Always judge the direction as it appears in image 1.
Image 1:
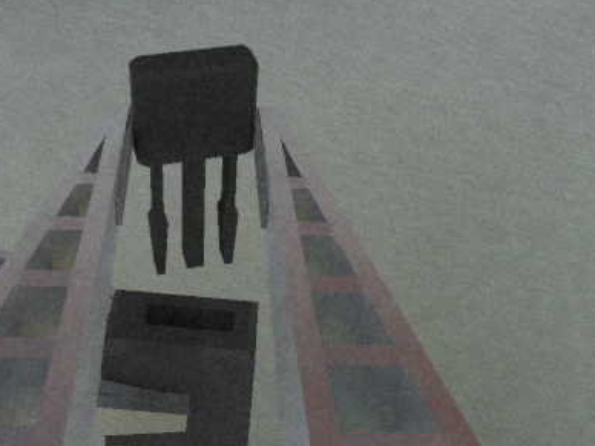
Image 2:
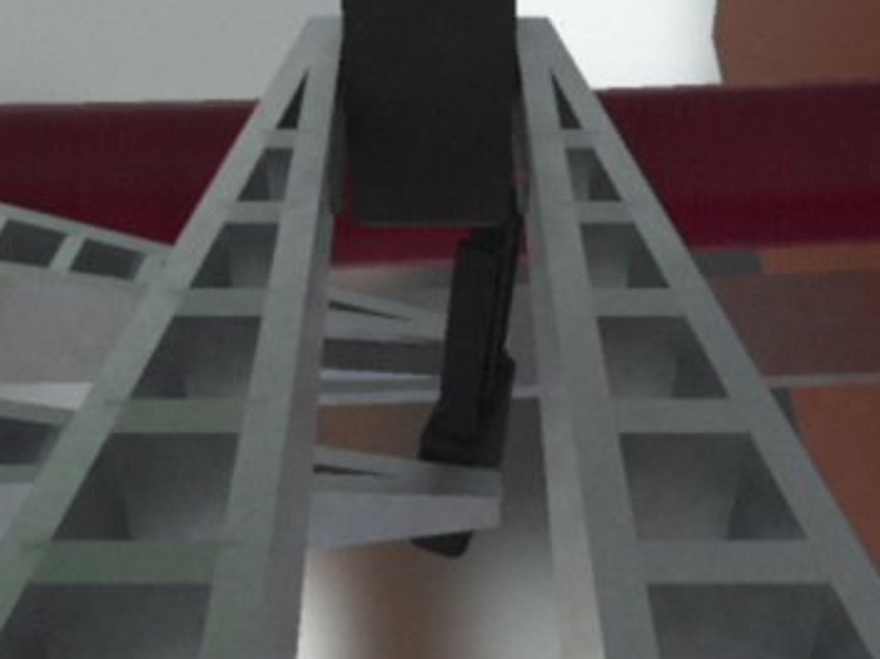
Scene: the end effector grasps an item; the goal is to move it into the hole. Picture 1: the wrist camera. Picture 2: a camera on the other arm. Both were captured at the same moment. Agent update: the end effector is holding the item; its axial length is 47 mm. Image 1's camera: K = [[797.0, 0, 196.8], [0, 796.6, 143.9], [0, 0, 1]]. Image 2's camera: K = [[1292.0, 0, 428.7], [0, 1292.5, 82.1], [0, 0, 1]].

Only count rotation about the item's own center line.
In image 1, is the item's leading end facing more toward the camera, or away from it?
Away

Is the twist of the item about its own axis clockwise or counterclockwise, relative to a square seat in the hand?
Counterclockwise
